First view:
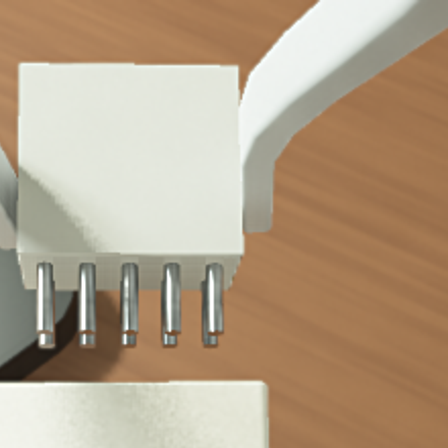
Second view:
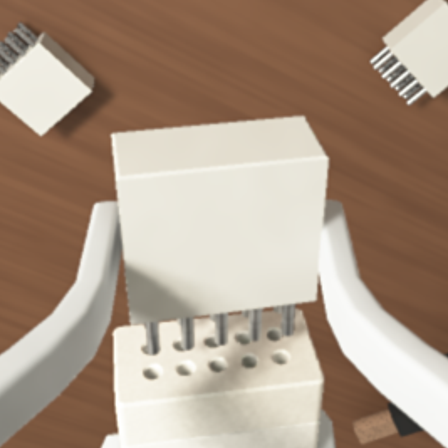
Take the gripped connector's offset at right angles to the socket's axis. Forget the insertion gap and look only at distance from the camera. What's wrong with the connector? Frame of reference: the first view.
Too close to the camera.

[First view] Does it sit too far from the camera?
No.
